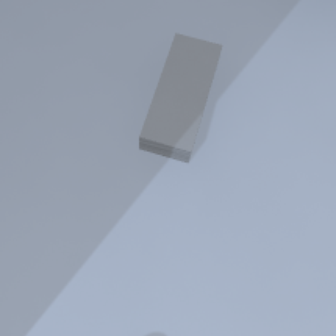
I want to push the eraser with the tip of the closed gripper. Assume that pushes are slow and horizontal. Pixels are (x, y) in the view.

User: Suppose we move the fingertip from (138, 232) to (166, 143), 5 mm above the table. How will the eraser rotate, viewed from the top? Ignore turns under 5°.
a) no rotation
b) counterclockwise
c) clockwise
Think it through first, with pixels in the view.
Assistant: In the view, it goes mostly up.
The center of mass is at (181, 95).
The push's line passes through the center of mass.
Pushing up, through the center of mass, slides it with almost no turn.
Answer: a
